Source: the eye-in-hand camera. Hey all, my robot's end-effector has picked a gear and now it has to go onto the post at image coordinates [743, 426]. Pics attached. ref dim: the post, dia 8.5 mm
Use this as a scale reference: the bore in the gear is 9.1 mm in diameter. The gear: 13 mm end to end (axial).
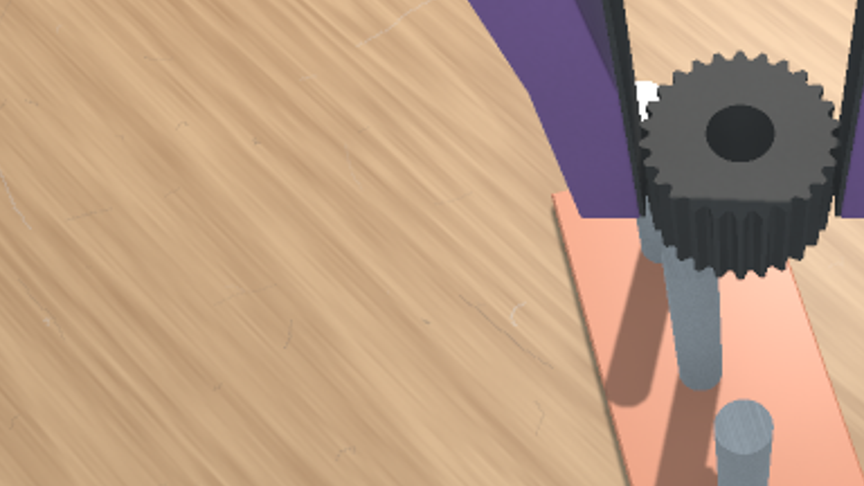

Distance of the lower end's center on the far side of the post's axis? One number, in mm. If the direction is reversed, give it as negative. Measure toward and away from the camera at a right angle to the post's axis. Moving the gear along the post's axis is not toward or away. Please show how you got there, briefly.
Lower end at (740, 200), post at (743, 426)
Gap along the axis ≈ 6.4 mm
Pushed straight on, it lands at (740, 228)
Its miss has a component of 198.1 px away from the camera
Scale that way ≈ 6.03 px/mm
Offset = 198.1 / 6.03 = 32.9 mm
Answer: 32.9

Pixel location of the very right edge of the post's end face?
(773, 426)

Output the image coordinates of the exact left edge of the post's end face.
(714, 426)

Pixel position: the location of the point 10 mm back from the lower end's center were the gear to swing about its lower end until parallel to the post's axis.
(740, 150)

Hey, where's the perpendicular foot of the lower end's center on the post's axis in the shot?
(743, 407)
